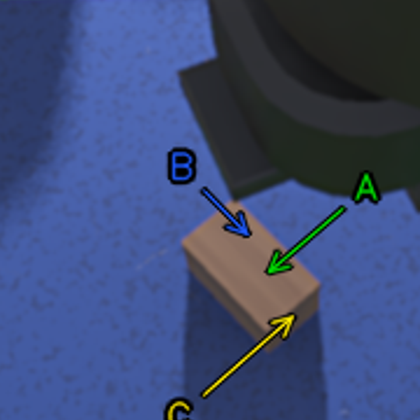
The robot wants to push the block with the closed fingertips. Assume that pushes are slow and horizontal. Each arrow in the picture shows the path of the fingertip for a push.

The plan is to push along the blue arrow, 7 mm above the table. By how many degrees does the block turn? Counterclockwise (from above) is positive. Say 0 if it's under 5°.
-17
